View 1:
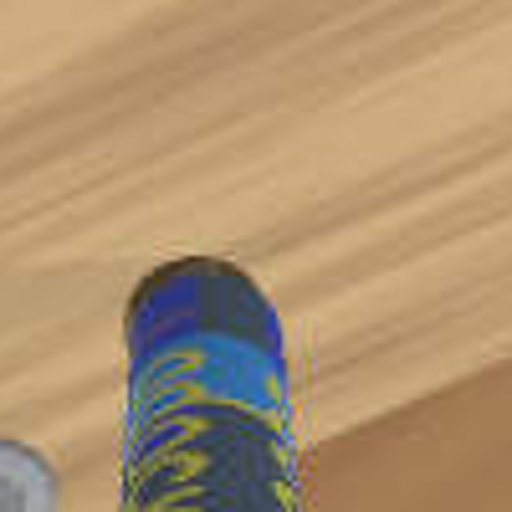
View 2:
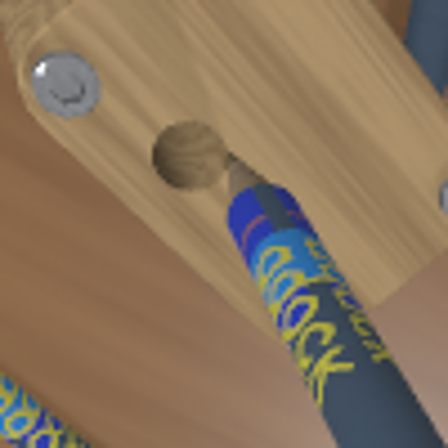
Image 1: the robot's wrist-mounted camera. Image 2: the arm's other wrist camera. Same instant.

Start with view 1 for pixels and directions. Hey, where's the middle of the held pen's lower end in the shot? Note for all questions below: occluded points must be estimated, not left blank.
(205, 263)
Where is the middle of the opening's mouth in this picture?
(197, 328)
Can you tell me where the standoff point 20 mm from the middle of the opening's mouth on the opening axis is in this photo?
(198, 433)
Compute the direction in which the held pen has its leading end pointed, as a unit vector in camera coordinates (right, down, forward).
[0.01, -0.29, 0.96]
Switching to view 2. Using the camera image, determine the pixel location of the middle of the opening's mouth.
(190, 156)
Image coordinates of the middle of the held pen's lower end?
(229, 155)
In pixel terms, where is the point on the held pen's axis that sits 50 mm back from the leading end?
(350, 372)
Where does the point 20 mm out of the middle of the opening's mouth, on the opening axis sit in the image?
(227, 230)
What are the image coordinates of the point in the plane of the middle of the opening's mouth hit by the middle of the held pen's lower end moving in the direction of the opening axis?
(227, 151)
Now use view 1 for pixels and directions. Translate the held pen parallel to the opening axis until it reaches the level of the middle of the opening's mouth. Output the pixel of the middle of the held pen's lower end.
(205, 257)
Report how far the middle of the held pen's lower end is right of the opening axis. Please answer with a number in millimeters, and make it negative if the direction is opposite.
0.6
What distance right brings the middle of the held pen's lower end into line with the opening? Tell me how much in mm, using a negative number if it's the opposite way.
-0.6
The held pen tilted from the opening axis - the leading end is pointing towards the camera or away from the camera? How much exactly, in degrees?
0 degrees
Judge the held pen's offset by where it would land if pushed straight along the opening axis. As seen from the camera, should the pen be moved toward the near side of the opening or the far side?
far
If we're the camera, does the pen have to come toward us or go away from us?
away from us
